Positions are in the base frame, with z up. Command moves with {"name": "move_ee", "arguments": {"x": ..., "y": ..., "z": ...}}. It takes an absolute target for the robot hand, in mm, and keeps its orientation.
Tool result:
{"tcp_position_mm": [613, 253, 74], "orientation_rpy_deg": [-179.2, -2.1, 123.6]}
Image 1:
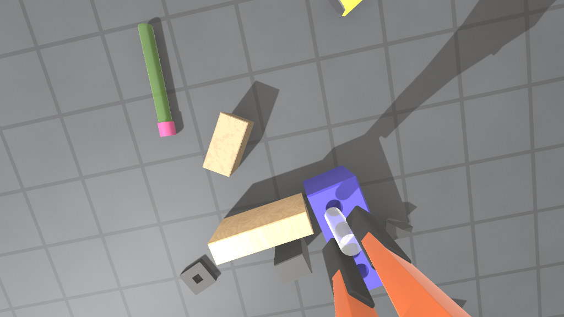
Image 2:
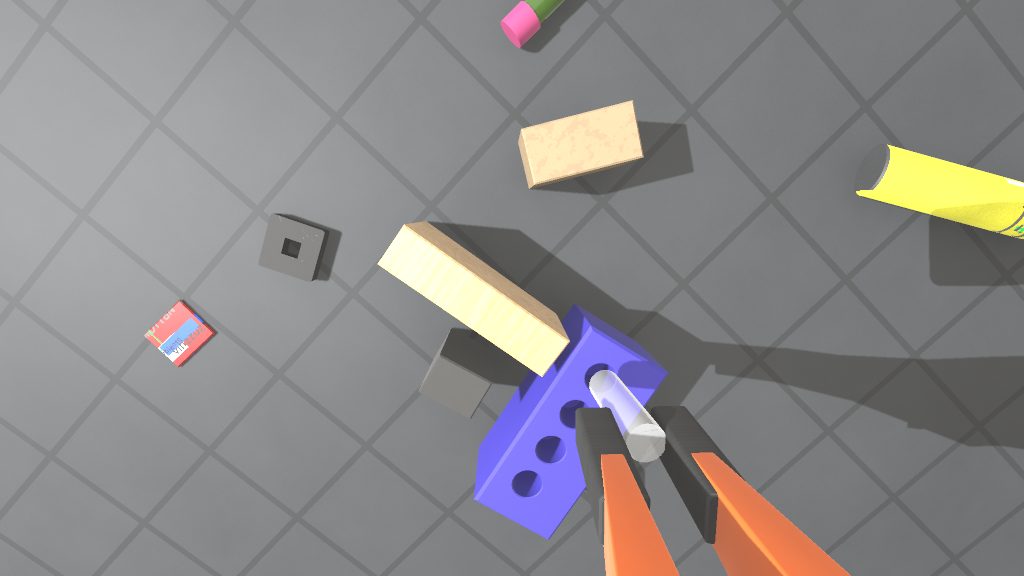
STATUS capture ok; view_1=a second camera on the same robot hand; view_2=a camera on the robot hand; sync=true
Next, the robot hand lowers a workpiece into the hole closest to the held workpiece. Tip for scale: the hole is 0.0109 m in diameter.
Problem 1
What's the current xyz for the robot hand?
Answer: [613, 253, 74]
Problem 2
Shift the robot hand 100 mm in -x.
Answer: {"name": "move_ee", "arguments": {"x": 513, "y": 253, "z": 74}}
